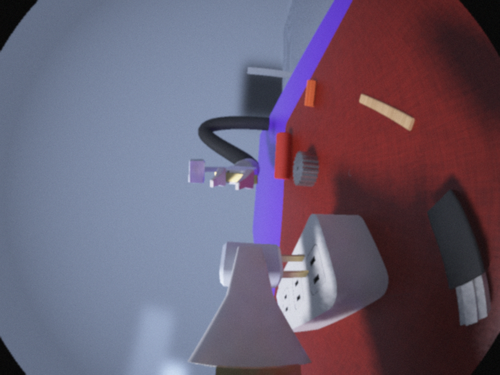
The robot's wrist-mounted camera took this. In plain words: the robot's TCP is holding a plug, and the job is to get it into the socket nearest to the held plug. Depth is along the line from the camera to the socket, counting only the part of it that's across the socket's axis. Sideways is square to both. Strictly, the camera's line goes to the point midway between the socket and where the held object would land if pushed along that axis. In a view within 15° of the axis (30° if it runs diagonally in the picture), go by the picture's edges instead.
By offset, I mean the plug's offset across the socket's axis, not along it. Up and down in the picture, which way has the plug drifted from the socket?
Up
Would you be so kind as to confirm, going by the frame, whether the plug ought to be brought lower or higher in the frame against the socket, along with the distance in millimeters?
Lower, 3.1 mm
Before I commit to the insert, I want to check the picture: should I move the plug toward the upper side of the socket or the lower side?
Move it toward the lower side in the picture.
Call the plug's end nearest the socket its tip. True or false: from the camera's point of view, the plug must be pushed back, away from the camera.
False
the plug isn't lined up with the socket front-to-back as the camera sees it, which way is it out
back, away from the camera
